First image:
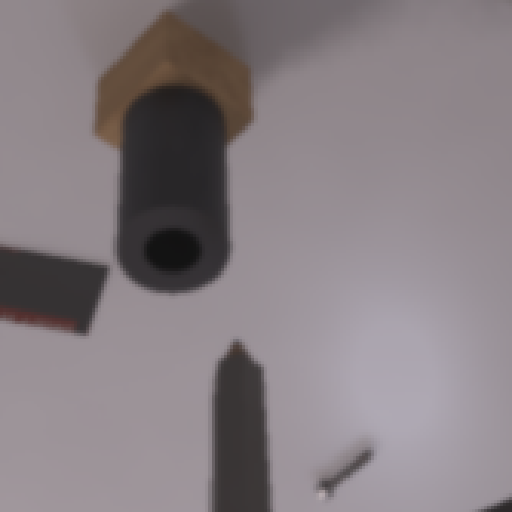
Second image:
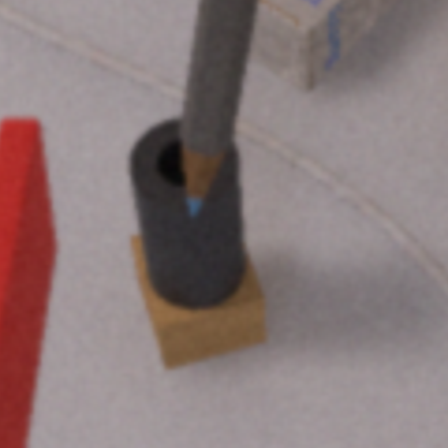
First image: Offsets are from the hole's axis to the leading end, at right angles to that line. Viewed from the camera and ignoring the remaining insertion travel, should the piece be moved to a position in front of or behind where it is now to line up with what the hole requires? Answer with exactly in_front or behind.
in_front
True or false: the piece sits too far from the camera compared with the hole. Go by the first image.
True
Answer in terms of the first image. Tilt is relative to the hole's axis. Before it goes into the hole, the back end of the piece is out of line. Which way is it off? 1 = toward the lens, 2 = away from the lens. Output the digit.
1
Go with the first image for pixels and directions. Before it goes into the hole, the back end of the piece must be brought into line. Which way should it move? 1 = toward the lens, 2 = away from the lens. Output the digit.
2
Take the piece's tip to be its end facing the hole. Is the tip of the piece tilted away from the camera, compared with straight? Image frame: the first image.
Yes
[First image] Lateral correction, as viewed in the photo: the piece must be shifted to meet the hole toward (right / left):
Left
